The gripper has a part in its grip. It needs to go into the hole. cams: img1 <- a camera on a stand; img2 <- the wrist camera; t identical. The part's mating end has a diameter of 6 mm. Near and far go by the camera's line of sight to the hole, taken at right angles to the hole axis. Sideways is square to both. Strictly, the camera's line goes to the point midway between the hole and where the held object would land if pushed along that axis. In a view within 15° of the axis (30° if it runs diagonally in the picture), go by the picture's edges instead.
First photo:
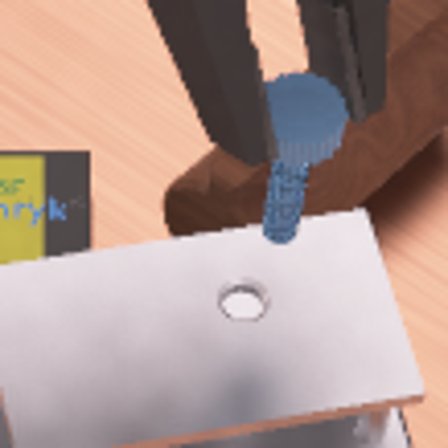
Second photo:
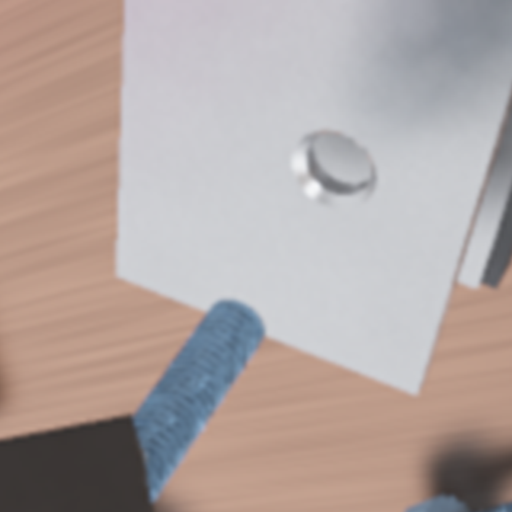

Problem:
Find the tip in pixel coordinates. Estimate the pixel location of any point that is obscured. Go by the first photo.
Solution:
(279, 230)
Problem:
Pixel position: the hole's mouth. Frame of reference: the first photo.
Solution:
(243, 299)
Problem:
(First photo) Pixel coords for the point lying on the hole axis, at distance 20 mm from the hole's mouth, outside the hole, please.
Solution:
(255, 229)
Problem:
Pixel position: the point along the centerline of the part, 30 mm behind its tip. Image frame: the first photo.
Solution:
(298, 119)
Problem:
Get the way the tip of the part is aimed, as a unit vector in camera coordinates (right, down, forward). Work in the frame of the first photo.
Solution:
[-0.13, 0.66, 0.74]
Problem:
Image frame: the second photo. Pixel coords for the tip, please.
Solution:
(237, 322)
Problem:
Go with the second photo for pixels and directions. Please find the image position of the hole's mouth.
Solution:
(334, 170)
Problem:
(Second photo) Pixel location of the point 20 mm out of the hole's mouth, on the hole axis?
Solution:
(245, 296)
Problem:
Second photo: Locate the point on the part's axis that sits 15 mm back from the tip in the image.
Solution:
(163, 429)
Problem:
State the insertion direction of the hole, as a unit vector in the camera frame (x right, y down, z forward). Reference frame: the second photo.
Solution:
[0.49, -0.72, 0.50]
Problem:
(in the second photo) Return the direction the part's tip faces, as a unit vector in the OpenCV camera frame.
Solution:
[0.49, -0.72, 0.50]
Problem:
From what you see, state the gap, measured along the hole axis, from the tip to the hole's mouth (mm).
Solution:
20 mm
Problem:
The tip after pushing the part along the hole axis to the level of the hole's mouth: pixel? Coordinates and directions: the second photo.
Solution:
(322, 200)
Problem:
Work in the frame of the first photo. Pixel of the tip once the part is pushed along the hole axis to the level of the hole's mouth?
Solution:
(267, 298)
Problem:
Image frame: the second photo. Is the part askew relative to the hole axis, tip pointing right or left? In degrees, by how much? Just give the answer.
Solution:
0 degrees
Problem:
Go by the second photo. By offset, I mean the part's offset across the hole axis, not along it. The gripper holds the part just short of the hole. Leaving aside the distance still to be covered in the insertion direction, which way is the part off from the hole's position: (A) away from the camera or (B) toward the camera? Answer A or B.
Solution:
A
